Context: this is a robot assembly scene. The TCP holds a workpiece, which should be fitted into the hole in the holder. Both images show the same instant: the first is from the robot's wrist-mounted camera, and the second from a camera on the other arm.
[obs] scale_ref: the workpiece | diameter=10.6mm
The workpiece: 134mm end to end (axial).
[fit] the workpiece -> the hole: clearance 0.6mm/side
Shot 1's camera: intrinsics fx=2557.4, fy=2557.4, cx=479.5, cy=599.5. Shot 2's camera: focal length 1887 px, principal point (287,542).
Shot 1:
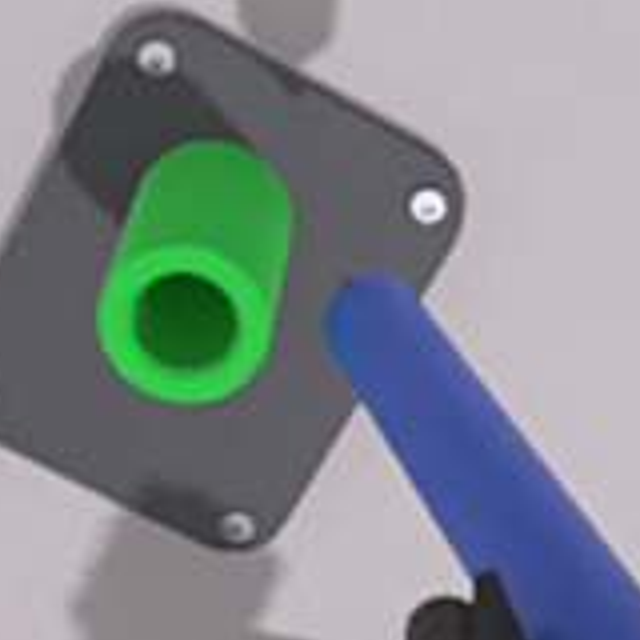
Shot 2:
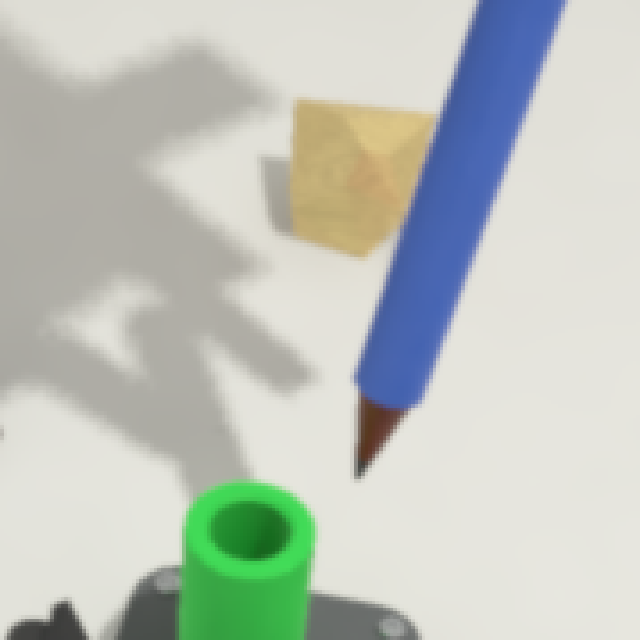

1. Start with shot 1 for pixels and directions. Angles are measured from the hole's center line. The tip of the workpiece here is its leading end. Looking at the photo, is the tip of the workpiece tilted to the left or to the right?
To the left.
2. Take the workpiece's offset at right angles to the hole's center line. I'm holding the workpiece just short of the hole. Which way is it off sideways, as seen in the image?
Right.
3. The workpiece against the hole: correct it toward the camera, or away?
away
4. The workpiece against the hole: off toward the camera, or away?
toward the camera
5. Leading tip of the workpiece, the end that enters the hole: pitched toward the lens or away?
Away
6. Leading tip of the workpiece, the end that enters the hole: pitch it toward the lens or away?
Toward the lens
